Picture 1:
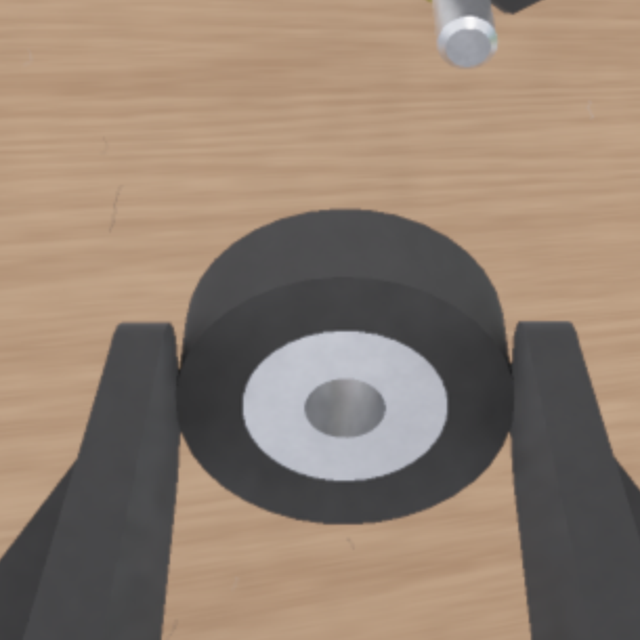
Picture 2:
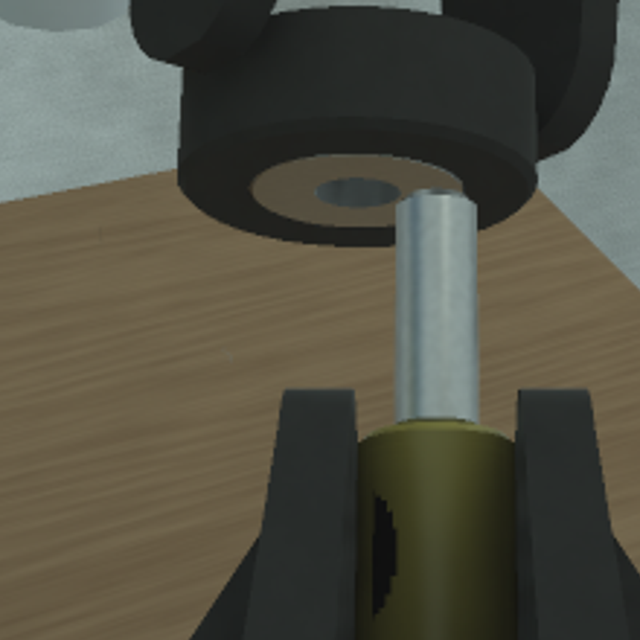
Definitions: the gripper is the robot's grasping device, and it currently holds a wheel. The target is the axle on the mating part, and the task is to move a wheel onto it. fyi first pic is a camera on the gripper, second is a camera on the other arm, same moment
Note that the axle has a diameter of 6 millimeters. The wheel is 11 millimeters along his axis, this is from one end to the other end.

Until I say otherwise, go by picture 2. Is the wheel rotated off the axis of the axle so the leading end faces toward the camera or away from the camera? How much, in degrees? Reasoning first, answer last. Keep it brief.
Leading end at (357, 193)
10 mm back along its center line: (359, 90)
If it were straight, that would be at (359, 90)
The difference has a component of 0.2 px away from the camera
At about 4.21 px/mm, that's 0.2 / 4.21 = 0.0 mm
Its rear end leans asin(0.0 / 10) = 0° that way
Answer: 0°
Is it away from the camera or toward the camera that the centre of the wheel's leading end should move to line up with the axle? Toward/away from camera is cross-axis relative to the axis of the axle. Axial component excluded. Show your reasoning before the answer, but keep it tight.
Picture 2: leading end at (357, 193), axle at (436, 198)
Picture 1: leading end at (344, 330), axle at (468, 47)
Let g be the gap along the axis, d the offset away from picture 2's camera, and s the offset to the right in picture 2
s ≈ -6.4 mm
In picture 2 it looks 0.5 mm out along the axis: 0.94 g - 0.33 d - 0.01 s = 0.5
In picture 1 it looks 26.5 mm out along the axis: 0.51 g + 0.59 d - 0.63 s = 26.5
Solving: g = 10.6 mm, d = 28.9 mm
Answer: toward
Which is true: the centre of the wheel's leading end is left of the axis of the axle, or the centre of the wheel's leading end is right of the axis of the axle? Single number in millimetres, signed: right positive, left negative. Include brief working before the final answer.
Leading end at (357, 193), axle at (436, 198)
Gap along the axis ≈ 10.7 mm
Pushed straight on, it lands at (355, 308)
Its miss has a component of 79.0 px left
Scale that way ≈ 12.41 px/mm
Offset = 79.0 / 12.41 = 6.4 mm
Answer: -6.4
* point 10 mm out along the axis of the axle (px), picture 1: (476, 101)
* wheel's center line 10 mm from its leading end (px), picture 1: (345, 401)
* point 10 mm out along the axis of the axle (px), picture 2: (436, 73)
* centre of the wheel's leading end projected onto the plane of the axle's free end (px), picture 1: (344, 264)
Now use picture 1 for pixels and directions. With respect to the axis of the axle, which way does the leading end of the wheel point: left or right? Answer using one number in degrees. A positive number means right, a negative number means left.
0
